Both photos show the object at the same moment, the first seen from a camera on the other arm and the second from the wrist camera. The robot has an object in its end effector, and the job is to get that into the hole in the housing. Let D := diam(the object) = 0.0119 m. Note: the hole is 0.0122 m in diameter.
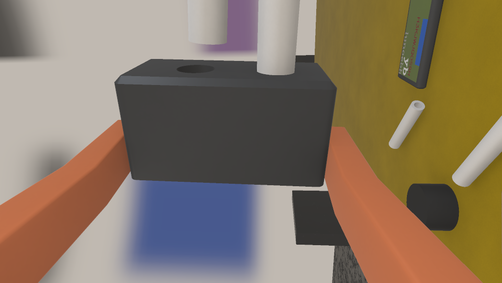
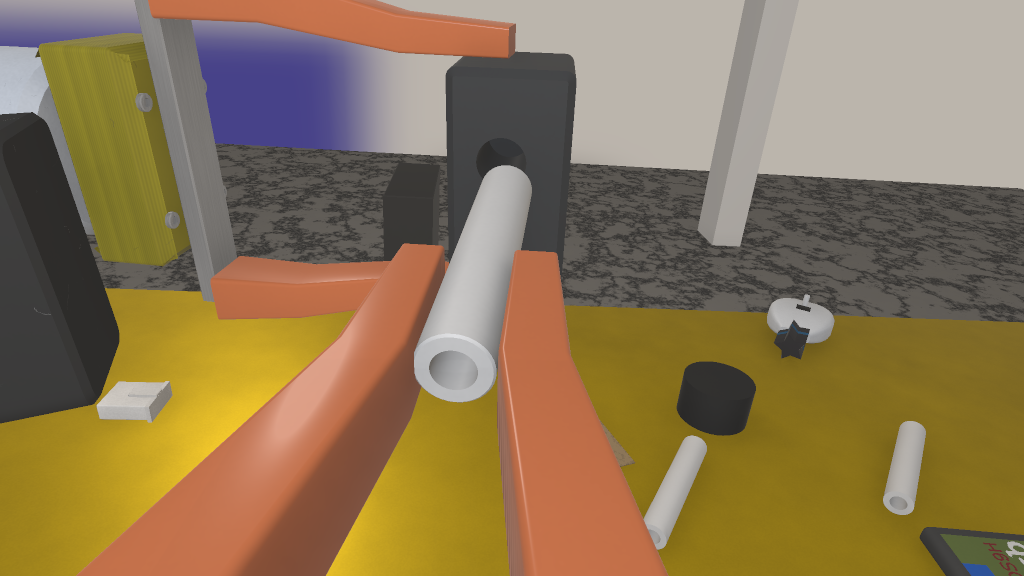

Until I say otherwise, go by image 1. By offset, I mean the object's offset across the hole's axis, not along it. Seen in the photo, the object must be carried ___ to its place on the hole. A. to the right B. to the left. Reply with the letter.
B
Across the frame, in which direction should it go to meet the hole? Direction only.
left
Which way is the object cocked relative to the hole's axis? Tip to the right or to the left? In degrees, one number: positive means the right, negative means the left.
-3
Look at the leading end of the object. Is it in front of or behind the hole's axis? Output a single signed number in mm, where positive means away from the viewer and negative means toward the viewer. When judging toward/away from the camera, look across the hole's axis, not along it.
1.3
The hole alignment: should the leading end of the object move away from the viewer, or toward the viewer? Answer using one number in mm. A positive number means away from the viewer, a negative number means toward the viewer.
-1.3
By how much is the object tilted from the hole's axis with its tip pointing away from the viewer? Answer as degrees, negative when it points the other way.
2
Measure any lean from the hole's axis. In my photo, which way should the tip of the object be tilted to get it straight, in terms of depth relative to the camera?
Toward the camera
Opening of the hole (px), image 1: [195, 68]
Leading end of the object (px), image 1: [207, 41]
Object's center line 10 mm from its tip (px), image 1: [207, 6]
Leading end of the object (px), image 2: [506, 189]
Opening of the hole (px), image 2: [501, 163]
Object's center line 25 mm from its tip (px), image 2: [492, 236]
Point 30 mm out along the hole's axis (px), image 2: [487, 205]
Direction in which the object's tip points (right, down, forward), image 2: [0.10, -0.50, 0.86]
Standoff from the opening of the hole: 8.3 mm
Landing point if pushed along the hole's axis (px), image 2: [509, 179]
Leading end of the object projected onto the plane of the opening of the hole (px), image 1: [209, 67]
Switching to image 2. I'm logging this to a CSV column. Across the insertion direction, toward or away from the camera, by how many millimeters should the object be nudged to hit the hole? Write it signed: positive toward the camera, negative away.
3.3
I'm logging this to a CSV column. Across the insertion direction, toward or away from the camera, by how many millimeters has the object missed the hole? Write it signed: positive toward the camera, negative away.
-3.3
